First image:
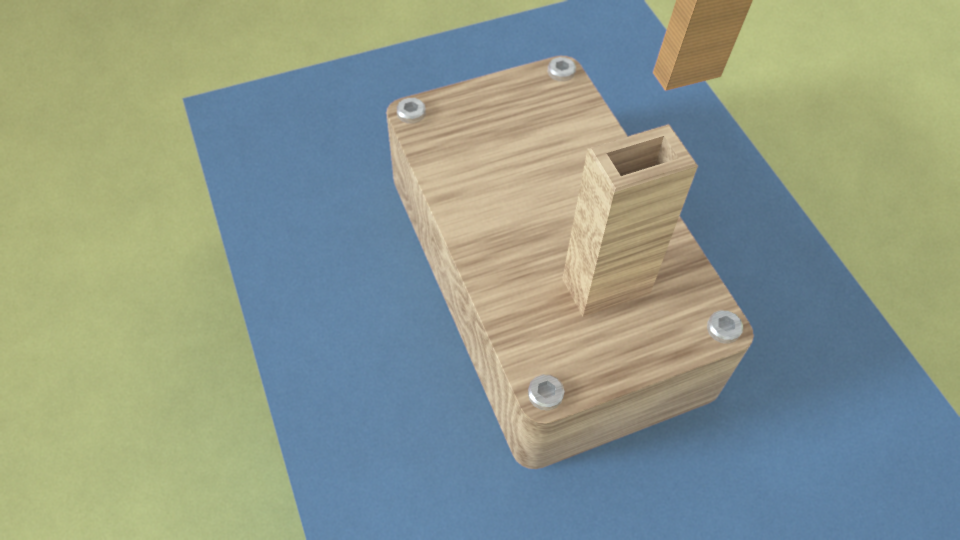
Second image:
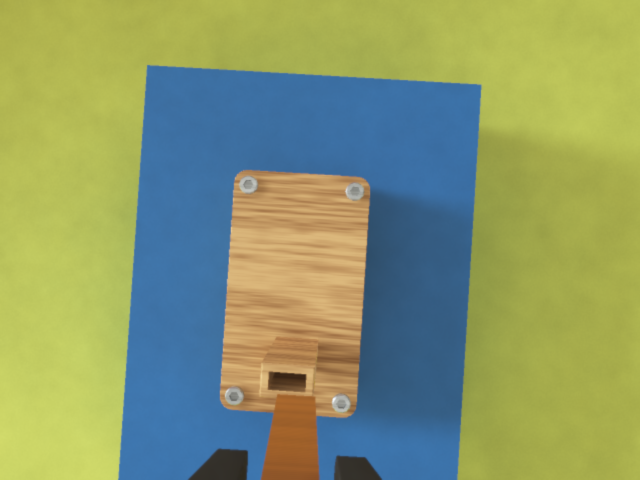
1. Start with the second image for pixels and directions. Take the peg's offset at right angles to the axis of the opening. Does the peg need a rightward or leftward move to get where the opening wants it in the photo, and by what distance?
Leftward, 3.6 mm
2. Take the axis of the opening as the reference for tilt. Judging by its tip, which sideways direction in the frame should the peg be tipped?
Right
